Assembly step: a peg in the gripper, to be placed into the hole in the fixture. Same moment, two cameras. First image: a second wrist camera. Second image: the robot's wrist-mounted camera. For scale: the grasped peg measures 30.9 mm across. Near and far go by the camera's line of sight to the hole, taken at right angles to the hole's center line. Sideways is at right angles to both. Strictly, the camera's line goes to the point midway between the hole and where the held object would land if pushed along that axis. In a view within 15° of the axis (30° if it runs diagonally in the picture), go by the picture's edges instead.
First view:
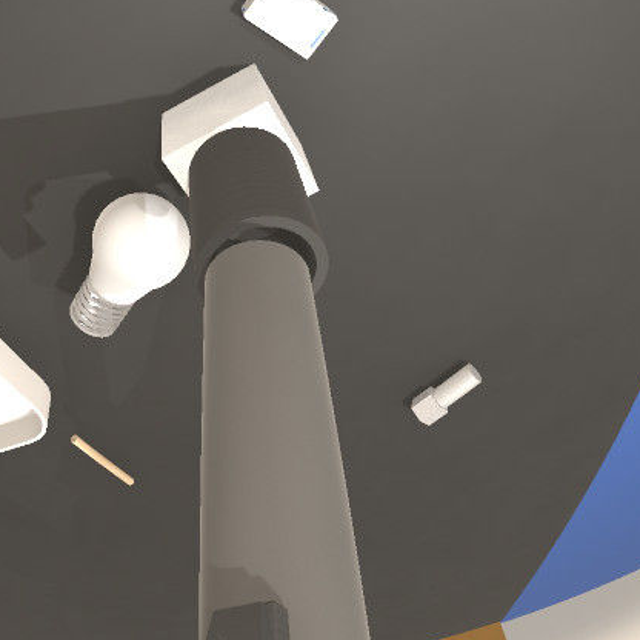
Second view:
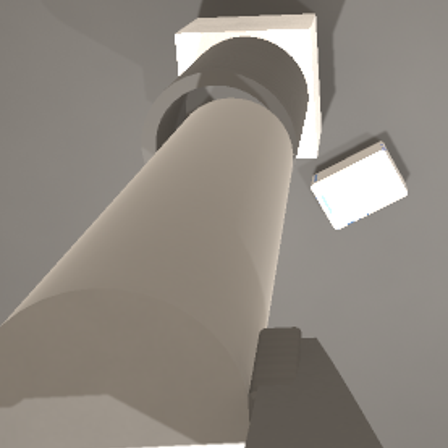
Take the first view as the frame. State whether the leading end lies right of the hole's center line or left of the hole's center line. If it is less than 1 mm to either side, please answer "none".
left
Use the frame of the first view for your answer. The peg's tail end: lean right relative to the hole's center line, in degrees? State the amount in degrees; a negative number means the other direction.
-4
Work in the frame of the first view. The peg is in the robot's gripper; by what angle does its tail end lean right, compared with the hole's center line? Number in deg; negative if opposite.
-4
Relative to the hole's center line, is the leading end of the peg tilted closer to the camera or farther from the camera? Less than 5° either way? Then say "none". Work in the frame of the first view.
none
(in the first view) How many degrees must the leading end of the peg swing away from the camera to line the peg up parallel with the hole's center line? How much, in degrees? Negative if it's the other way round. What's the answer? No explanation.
-1
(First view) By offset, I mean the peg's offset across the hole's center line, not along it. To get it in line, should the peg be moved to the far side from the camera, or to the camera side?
To the far side from the camera, 4.9 mm.
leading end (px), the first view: (257, 282)
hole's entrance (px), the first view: (262, 271)
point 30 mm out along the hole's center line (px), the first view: (276, 340)
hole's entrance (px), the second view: (219, 147)
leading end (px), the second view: (233, 156)
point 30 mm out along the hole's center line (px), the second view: (198, 185)
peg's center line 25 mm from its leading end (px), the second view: (220, 183)
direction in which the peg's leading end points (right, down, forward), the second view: [-0.04, -0.21, 0.98]
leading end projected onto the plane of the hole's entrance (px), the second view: (238, 145)
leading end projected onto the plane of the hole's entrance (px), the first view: (253, 260)
